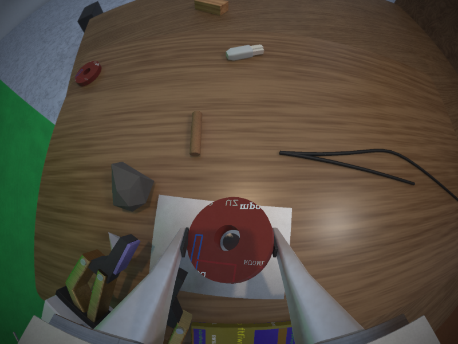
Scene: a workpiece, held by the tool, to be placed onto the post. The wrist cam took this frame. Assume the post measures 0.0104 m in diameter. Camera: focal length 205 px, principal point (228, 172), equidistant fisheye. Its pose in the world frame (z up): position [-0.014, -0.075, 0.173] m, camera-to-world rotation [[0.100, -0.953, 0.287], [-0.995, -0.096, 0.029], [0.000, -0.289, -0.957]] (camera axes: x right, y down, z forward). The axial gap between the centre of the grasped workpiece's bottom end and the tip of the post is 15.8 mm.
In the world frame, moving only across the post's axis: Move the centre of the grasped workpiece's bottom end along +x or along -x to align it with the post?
-x

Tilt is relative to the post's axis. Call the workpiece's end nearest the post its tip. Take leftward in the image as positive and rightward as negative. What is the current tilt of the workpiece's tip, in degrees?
-18.7°

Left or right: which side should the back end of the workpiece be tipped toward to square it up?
Right

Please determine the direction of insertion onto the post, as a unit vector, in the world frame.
[0.00, 0.00, -1.00]

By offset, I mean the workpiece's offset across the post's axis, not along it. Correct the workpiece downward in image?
Yes

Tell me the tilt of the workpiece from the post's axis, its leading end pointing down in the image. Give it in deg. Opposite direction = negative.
16.5

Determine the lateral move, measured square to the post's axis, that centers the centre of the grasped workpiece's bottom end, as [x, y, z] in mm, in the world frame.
[-0.9, -0.1, 0.0]

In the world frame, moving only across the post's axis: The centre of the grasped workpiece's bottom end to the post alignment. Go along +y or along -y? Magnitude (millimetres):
0 mm

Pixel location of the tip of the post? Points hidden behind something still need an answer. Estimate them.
(231, 242)

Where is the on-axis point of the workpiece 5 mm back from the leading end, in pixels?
(228, 239)

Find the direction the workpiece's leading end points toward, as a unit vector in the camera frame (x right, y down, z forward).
[0.32, 0.53, 0.78]

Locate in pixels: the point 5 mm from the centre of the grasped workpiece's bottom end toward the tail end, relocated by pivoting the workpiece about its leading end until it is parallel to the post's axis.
(232, 242)

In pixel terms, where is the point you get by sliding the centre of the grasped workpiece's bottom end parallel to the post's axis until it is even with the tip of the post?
(231, 240)
